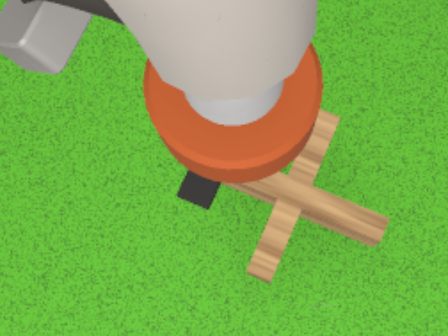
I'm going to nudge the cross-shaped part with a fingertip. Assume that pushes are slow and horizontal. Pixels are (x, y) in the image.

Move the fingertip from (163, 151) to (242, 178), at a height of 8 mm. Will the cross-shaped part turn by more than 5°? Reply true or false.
false
